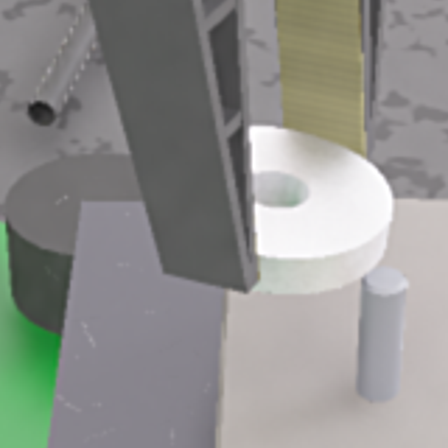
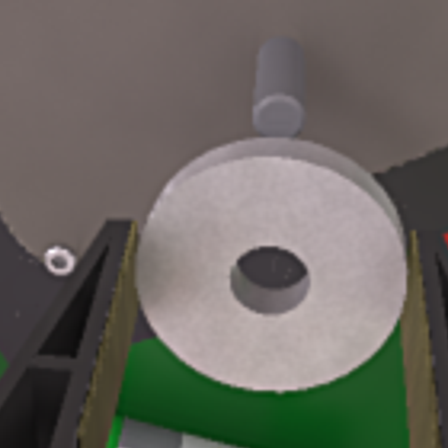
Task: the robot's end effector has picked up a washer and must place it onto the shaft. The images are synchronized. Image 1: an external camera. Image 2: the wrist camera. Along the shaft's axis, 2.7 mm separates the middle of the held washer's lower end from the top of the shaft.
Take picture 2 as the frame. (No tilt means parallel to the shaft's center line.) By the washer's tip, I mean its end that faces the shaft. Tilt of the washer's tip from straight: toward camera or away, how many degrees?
Away, 4°
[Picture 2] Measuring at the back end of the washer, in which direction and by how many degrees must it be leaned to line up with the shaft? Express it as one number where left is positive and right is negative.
-4°
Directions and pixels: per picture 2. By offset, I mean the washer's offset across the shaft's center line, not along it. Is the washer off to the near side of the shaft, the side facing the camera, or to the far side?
far
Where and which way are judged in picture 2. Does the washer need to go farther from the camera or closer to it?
Closer to the camera, by 17.0 mm.
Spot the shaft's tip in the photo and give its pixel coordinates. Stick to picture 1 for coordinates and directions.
(384, 277)
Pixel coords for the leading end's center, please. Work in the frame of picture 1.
(270, 227)
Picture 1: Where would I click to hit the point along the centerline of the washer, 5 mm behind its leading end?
(274, 196)
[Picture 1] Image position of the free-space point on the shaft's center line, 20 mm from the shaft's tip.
(391, 151)
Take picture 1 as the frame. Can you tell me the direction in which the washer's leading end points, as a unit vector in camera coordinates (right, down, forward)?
[-0.14, 0.77, 0.62]
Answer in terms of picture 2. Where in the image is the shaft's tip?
(279, 120)
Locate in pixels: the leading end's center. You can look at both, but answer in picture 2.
(274, 256)
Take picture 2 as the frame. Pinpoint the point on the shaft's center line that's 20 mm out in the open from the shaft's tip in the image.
(275, 208)
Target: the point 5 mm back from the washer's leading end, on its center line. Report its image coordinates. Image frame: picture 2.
(270, 276)
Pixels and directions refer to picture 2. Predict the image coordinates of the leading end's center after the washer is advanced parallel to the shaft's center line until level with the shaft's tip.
(274, 244)
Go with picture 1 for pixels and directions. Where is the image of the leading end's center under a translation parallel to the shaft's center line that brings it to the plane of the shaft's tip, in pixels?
(270, 243)
